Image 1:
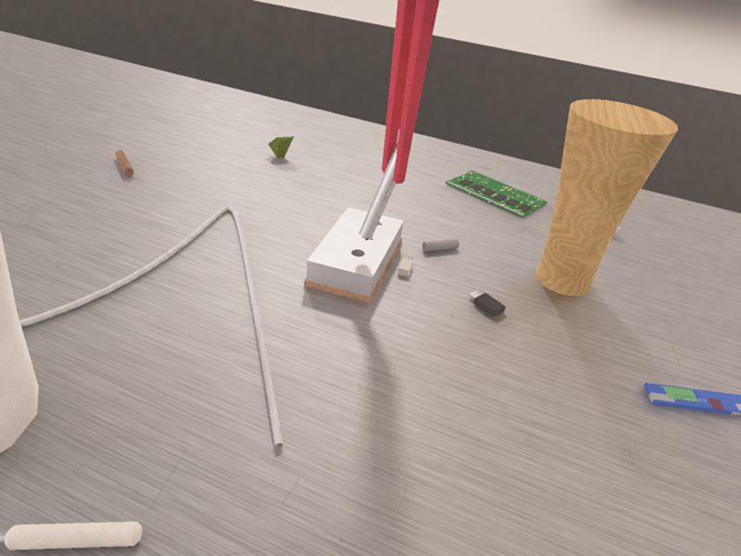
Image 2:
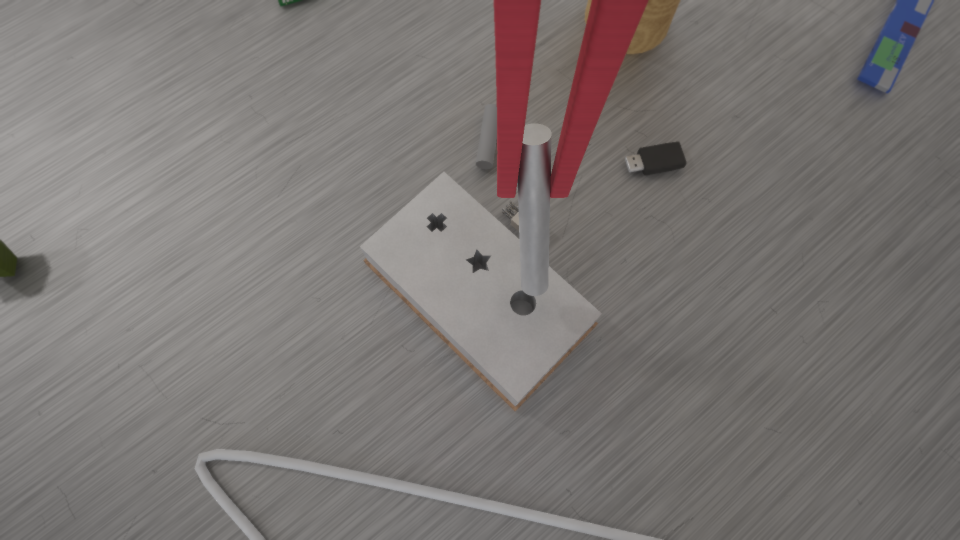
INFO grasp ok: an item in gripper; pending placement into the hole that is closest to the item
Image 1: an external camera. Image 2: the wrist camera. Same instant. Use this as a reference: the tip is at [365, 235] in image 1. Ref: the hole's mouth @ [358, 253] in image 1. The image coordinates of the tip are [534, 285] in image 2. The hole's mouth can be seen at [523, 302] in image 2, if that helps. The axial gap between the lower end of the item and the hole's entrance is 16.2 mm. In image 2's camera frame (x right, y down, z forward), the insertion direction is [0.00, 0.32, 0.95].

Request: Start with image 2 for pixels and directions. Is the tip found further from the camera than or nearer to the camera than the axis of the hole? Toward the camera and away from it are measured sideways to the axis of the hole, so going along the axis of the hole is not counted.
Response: Further
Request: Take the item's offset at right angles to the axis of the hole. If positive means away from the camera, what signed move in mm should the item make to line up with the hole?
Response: -3.3 mm
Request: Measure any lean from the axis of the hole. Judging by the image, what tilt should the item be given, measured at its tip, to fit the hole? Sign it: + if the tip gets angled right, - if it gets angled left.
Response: -10°
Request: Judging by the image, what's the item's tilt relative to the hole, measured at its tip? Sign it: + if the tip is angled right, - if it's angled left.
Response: 10°
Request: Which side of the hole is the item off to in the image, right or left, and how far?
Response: Right, 2.4 mm
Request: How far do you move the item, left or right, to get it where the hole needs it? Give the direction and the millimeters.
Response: 2.4 mm left
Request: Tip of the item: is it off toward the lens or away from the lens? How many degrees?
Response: Toward the lens, 20°
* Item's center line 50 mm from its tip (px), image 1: [393, 171]
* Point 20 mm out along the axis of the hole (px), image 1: [360, 229]
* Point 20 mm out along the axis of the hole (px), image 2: [526, 288]
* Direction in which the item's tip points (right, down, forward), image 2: [0.07, 0.65, 0.76]
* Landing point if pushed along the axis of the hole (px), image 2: [531, 296]
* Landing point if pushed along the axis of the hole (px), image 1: [362, 254]
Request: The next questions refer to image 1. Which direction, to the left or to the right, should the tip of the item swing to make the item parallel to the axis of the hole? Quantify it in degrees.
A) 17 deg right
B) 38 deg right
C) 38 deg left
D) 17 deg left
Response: A
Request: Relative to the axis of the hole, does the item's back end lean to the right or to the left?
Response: Right
